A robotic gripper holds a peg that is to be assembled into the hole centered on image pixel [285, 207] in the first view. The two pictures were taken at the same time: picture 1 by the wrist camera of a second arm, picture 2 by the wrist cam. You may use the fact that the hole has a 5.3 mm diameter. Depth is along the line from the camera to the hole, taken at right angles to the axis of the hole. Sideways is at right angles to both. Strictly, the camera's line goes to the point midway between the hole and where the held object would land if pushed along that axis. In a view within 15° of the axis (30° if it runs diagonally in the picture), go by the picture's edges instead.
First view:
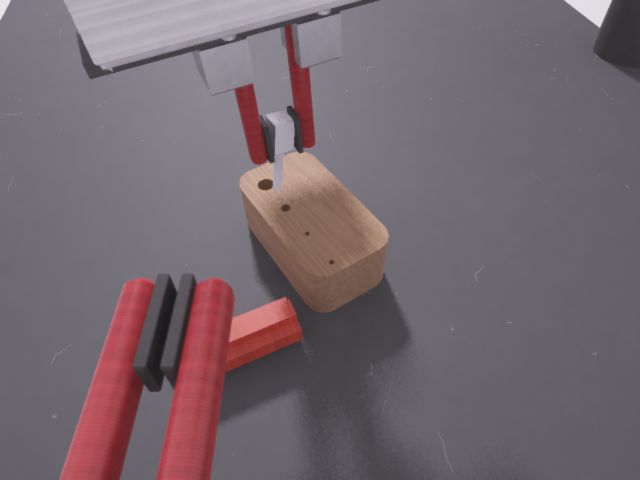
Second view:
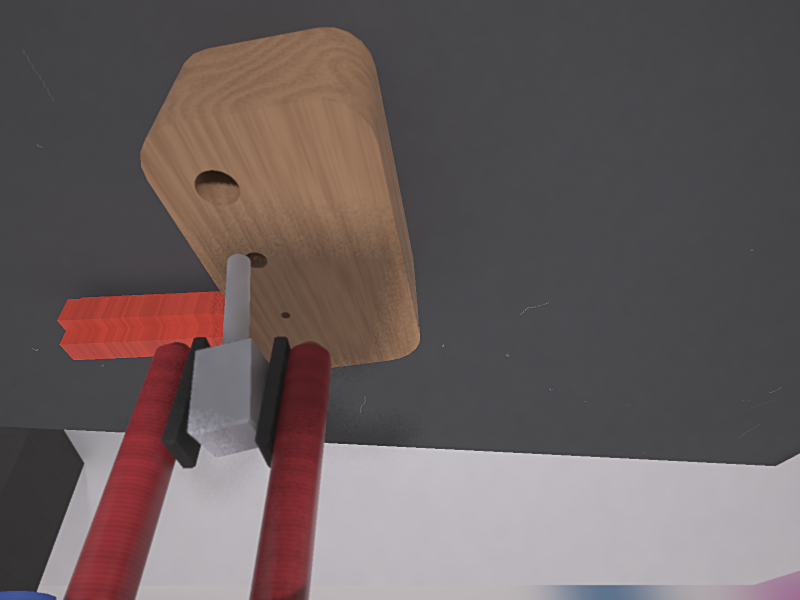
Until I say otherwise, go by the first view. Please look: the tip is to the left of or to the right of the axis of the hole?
Left
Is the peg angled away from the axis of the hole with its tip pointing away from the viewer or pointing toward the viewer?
Toward
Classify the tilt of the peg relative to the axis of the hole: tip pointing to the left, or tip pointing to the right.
Left
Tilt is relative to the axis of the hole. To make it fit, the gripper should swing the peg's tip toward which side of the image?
Right
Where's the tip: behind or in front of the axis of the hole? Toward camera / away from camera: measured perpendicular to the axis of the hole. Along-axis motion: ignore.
Behind
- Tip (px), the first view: [277, 187]
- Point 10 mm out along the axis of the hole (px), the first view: [283, 194]
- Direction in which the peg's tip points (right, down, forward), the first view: [-0.10, 0.68, 0.73]
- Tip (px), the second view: [239, 262]
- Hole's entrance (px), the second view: [256, 260]
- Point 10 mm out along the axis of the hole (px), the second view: [249, 292]
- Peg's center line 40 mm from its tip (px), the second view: [232, 434]
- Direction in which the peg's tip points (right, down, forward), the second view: [-0.17, -0.75, 0.64]
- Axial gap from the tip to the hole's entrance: 8.1 mm
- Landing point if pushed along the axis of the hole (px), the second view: [244, 236]
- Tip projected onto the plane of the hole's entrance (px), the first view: [278, 198]
